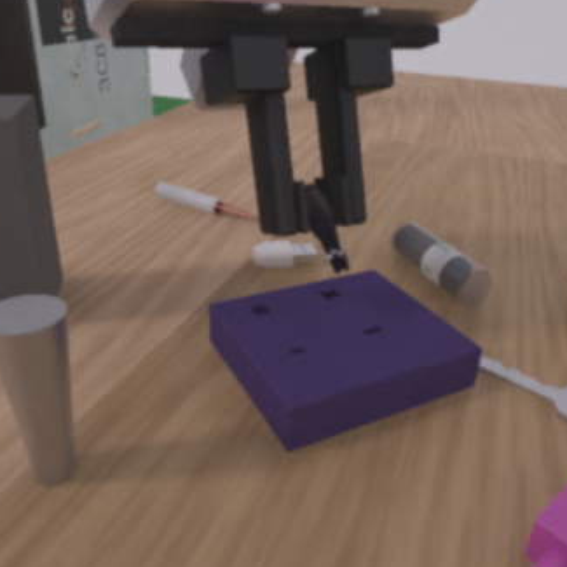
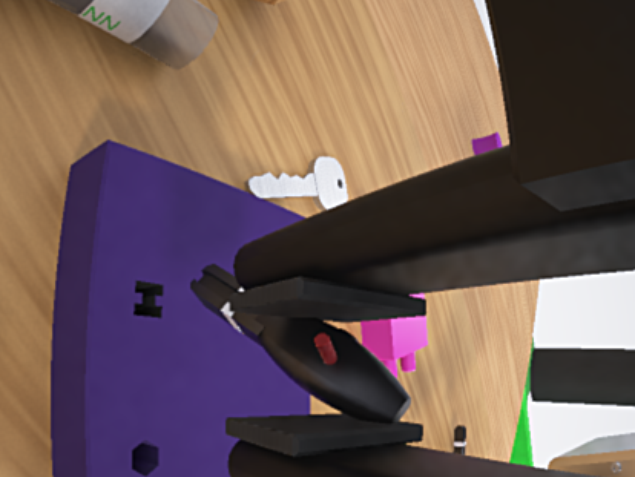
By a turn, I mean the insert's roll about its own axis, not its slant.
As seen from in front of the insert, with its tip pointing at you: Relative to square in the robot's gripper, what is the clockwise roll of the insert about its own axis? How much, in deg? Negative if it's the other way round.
-26
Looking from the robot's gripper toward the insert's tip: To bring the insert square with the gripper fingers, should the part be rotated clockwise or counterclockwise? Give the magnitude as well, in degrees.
Counterclockwise, 26°
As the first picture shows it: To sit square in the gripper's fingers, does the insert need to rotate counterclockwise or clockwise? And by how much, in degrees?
Counterclockwise, 26°
